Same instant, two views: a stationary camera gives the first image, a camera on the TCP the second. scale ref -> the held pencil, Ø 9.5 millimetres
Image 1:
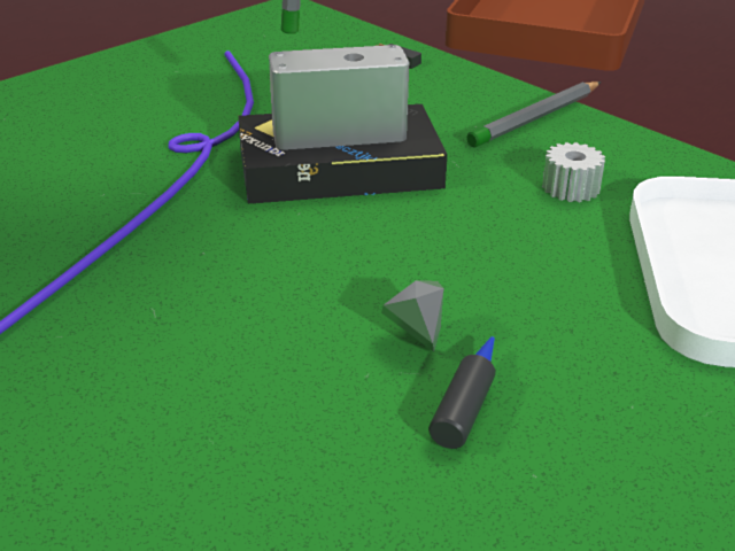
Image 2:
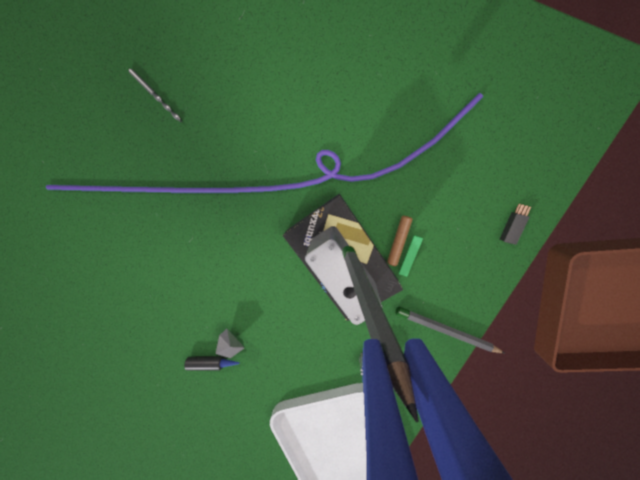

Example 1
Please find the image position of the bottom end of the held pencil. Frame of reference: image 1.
[289, 32]

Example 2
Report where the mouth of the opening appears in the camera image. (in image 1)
[353, 57]

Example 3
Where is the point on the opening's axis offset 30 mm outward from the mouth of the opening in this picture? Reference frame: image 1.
[354, 1]

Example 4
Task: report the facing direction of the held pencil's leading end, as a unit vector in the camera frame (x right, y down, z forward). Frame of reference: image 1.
[-0.09, 0.86, 0.49]

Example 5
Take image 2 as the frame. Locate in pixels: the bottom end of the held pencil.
[348, 251]

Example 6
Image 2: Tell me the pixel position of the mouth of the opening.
[349, 292]

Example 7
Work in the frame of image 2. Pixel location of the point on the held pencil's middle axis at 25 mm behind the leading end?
[354, 265]

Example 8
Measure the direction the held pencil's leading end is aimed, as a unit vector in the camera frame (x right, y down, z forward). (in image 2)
[-0.04, -0.32, 0.95]

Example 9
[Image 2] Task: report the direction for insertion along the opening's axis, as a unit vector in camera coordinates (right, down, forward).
[0.07, -0.29, 0.96]

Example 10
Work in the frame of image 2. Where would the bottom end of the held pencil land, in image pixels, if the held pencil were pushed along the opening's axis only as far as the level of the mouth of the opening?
[347, 247]

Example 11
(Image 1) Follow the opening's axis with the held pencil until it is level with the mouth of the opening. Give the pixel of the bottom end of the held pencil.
[290, 46]

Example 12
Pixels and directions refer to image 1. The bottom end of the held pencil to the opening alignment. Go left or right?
right

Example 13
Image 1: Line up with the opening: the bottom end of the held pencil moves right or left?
right

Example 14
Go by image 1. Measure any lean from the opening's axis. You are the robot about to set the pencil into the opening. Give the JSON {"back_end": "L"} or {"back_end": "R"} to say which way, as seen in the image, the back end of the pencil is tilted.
{"back_end": "R"}

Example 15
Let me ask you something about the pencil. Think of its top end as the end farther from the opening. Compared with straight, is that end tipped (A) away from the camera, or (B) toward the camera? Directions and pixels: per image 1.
A

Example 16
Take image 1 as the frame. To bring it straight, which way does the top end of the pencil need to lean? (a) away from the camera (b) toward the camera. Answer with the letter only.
b

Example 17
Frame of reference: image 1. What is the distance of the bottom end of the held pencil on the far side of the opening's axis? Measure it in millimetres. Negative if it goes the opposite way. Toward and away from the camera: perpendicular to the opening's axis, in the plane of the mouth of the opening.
+15.2

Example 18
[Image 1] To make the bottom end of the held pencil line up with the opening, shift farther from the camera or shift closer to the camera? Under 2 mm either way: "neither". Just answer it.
closer

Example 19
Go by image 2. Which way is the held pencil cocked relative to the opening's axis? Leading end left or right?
left
